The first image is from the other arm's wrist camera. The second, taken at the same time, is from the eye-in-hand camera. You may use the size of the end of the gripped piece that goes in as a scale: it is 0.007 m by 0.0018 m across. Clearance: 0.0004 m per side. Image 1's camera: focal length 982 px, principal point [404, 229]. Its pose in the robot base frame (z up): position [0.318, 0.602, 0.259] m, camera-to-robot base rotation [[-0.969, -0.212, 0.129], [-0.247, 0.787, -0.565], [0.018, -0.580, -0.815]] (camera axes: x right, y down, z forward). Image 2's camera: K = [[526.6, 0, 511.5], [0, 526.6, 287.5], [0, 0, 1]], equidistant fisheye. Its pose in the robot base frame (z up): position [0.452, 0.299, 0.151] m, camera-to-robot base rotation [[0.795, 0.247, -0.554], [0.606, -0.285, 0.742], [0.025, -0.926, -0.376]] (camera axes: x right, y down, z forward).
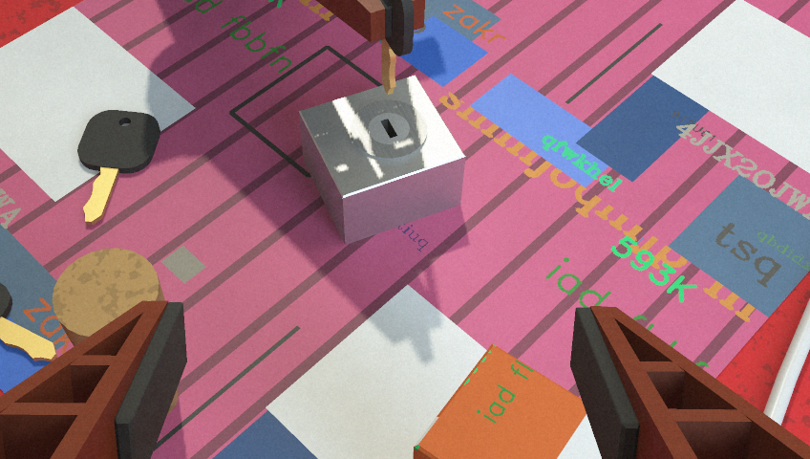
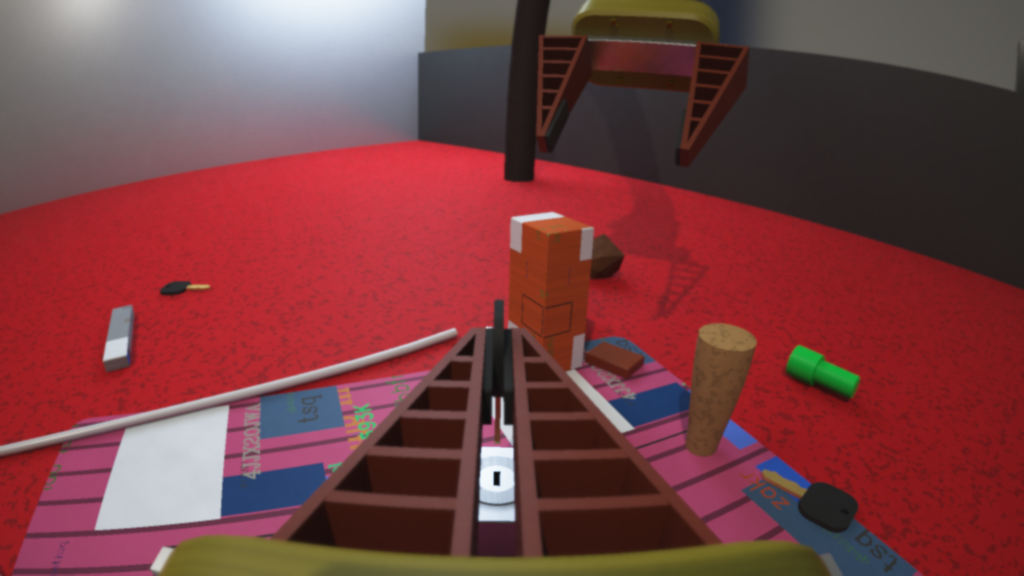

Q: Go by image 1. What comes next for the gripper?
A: It's lined up and straight, so guide it straight in.
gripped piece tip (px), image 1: [388, 91]
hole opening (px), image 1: [388, 128]
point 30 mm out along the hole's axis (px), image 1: [389, 59]
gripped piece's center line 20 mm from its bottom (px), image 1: [389, 42]
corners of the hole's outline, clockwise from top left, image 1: [380, 121], [387, 118], [397, 135], [390, 138]
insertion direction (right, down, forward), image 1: [-0.02, 0.58, 0.81]
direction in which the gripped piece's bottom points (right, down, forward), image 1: [-0.02, 0.58, 0.82]
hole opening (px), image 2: [496, 478]
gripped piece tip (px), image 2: [497, 442]
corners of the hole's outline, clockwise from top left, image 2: [493, 471], [500, 471], [500, 486], [492, 486]
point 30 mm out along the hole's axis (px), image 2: [497, 407]
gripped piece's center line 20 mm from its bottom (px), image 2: [498, 390]
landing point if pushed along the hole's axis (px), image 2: [497, 478]
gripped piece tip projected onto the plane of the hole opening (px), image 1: [388, 128]
